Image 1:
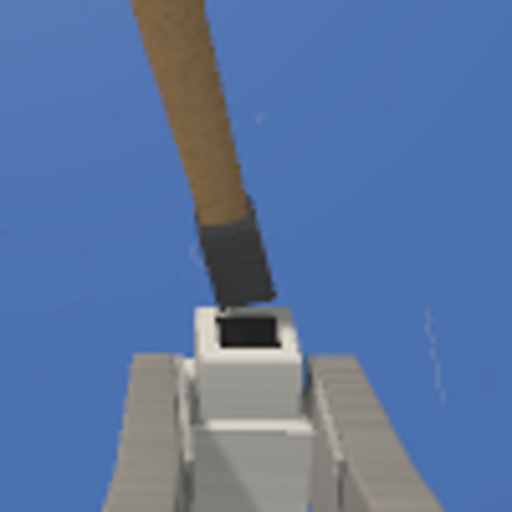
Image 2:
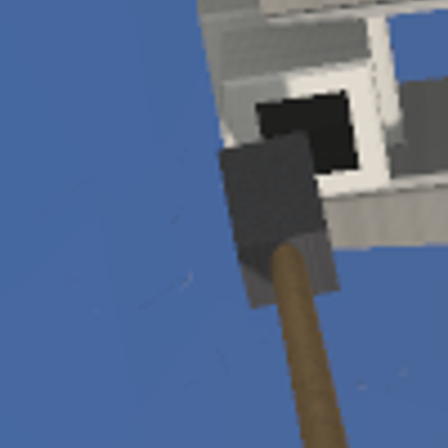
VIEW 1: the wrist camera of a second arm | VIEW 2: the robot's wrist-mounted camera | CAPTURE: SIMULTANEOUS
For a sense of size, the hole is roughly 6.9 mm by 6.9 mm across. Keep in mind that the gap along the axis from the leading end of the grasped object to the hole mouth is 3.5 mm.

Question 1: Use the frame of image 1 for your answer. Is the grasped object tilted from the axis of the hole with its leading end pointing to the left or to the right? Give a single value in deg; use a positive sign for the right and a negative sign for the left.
15
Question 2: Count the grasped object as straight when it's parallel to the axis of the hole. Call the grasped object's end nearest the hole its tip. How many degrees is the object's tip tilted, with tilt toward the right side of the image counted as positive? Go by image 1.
15°
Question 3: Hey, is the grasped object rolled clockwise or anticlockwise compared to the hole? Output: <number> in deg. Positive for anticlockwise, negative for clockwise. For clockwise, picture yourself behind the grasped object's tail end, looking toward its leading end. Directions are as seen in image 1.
1
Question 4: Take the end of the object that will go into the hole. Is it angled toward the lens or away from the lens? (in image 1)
Away from the lens
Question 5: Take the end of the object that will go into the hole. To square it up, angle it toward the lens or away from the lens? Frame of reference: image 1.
Toward the lens
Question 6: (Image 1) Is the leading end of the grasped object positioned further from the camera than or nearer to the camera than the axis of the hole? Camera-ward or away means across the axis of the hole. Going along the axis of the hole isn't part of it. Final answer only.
further
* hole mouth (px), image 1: [247, 331]
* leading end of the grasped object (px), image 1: [244, 289]
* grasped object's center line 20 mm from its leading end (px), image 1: [204, 140]
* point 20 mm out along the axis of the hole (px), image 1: [255, 170]
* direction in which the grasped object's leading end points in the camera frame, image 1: [0.27, 0.85, 0.46]
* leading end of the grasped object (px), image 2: [267, 169]
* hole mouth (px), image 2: [308, 136]
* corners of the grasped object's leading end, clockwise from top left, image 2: [216, 148], [305, 129], [317, 190], [231, 209]
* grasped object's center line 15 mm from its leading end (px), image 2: [299, 321]
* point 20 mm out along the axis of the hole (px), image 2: [319, 284]
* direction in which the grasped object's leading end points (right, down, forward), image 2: [-0.17, -0.73, 0.66]
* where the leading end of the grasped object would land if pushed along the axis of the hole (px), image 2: [266, 145]
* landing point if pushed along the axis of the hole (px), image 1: [243, 316]
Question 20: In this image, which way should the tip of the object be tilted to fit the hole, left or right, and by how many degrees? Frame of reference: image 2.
Right, 6 degrees
